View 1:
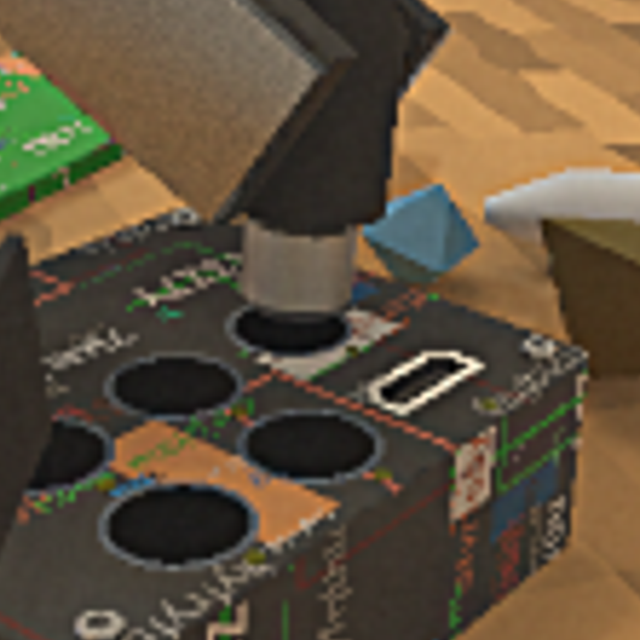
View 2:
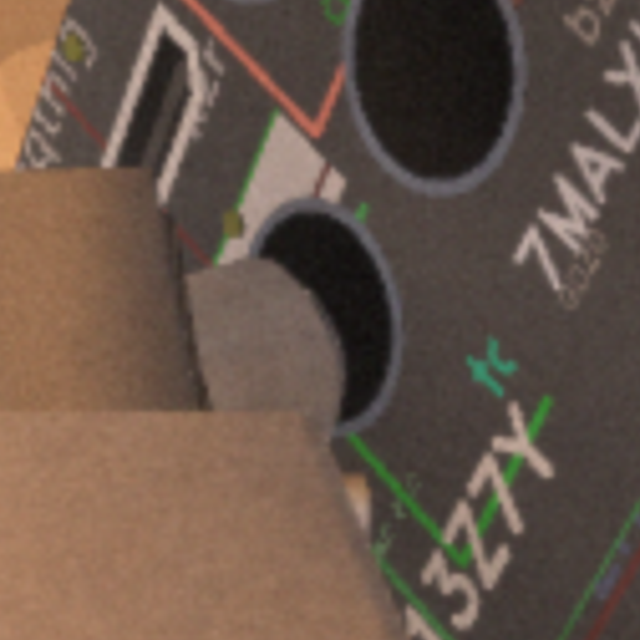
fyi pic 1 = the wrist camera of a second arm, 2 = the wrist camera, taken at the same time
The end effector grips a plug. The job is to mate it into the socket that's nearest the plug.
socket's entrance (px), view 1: (290, 327)
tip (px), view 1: (294, 307)
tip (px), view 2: (296, 351)
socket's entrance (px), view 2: (320, 317)
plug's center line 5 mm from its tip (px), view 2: (235, 372)
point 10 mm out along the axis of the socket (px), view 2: (200, 346)
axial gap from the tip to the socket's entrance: 2 mm
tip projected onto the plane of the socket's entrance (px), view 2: (318, 346)
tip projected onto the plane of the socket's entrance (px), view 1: (293, 321)
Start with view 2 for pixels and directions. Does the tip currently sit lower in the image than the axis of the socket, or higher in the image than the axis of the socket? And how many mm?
lower, 2 mm
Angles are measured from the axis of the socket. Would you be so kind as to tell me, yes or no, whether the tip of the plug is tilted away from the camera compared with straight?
No
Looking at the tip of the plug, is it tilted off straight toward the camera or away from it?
Toward
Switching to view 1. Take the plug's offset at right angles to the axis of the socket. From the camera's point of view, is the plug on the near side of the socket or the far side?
The far side.
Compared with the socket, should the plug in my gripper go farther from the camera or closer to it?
It should go closer to the camera.
